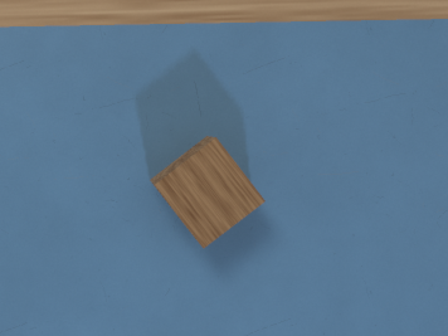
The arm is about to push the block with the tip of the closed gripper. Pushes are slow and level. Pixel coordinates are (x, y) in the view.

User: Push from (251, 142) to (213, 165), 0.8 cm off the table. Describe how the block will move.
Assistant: It slides, and turns counterclockwise by about 15° (seen from above).
